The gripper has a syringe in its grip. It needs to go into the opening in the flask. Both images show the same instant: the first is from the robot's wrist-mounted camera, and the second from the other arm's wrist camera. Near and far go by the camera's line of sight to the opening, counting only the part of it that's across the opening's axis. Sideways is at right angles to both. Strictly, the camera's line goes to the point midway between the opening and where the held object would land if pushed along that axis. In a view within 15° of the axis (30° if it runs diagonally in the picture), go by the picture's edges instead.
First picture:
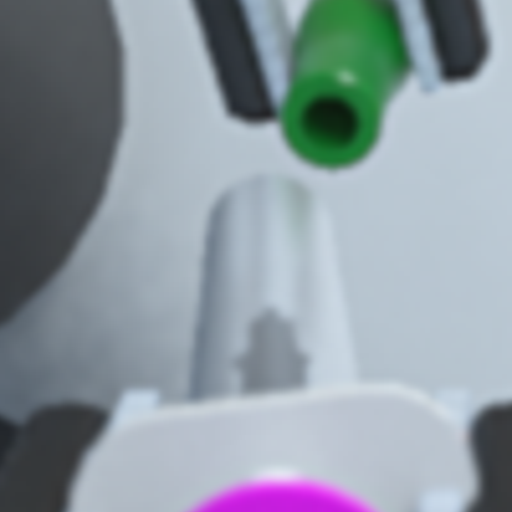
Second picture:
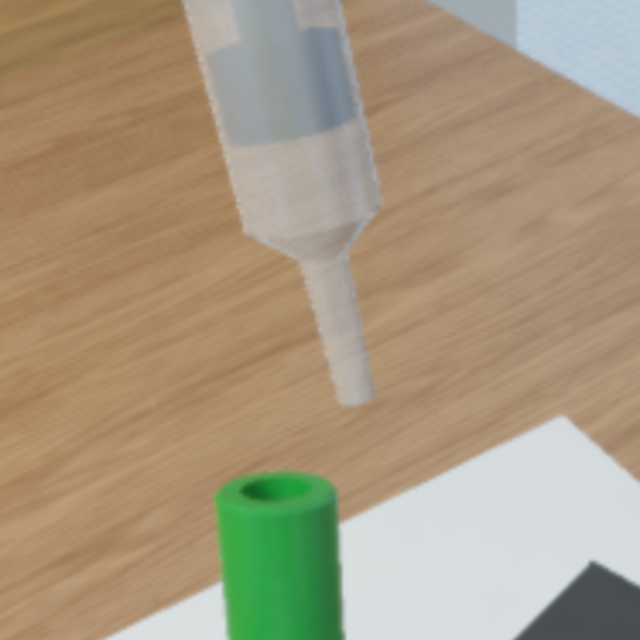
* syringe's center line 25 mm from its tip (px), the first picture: (269, 260)
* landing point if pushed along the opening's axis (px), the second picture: (360, 471)
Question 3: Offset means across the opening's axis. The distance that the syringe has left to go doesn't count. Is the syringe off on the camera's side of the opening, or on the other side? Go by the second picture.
the other side
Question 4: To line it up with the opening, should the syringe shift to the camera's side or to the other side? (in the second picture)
the camera's side
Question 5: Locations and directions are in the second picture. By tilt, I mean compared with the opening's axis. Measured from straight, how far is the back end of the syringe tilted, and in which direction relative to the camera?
5.1°, toward the camera
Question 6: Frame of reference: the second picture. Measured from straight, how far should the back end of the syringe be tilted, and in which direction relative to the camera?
5.1°, away from the camera
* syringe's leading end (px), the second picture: (357, 398)
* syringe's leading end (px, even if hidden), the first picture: (267, 200)
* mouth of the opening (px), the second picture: (276, 489)
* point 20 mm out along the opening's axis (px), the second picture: (258, 237)
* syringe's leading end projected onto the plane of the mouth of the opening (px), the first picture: (276, 178)
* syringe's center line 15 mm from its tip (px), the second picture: (313, 217)
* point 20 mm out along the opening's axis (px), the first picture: (305, 192)
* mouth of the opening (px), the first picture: (330, 122)
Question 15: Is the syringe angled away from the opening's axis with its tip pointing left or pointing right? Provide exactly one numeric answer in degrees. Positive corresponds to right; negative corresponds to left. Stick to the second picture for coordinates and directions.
10.7
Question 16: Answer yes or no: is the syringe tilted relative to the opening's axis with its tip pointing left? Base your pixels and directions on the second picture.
no
